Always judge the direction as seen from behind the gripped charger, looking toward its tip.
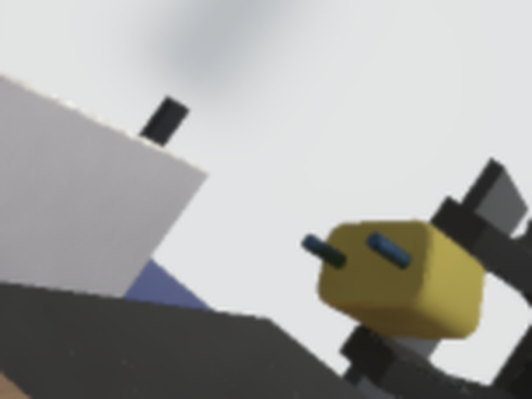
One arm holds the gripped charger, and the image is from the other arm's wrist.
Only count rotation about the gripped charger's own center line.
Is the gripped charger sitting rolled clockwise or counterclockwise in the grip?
clockwise
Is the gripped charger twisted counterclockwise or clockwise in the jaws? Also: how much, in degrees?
clockwise, 31.6 degrees
